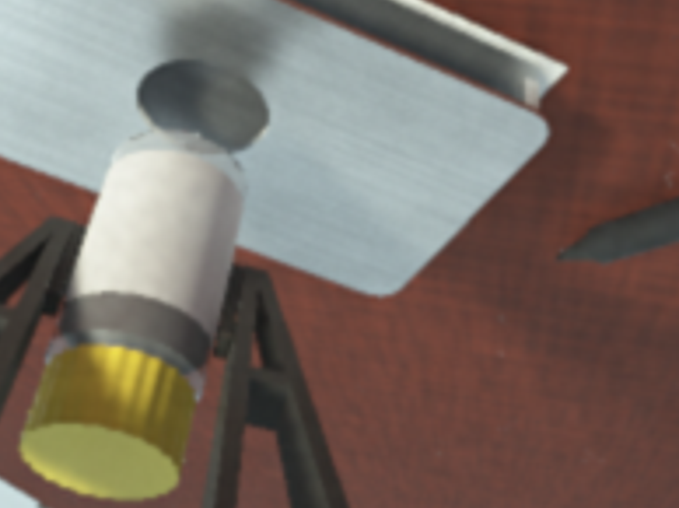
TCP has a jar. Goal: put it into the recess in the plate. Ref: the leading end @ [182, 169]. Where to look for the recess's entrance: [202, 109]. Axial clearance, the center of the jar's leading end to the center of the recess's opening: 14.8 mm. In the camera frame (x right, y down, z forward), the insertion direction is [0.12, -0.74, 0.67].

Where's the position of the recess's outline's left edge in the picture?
[136, 90]

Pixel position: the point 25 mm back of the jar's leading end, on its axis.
[148, 288]

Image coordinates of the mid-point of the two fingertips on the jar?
[158, 255]

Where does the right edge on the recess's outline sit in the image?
[267, 127]

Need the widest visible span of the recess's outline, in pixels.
136 px

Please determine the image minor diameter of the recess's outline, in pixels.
92 px

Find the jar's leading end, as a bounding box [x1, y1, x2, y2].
[127, 130, 238, 205]

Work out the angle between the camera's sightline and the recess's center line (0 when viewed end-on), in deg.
47°

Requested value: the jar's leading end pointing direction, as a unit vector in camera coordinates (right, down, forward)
[0.12, -0.73, 0.67]

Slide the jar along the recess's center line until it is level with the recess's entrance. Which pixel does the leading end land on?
[199, 108]
